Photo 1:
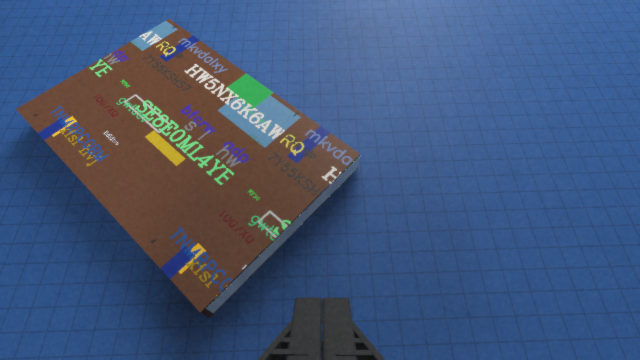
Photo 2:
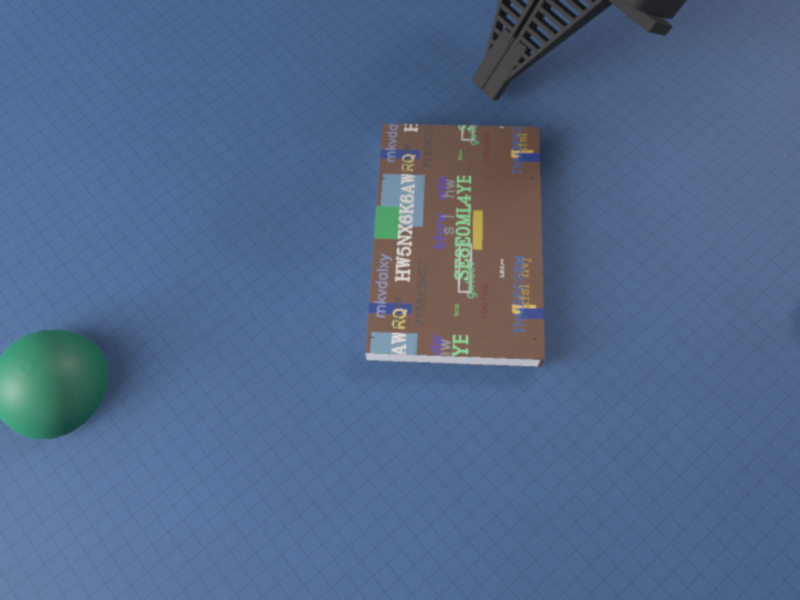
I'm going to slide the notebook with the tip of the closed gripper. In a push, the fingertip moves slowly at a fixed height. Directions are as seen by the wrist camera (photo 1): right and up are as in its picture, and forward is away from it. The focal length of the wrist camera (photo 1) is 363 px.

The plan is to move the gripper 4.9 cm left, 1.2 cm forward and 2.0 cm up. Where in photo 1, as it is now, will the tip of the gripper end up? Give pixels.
[194, 244]

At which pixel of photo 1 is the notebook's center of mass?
[185, 138]

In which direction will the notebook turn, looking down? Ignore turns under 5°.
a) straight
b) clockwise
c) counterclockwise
b
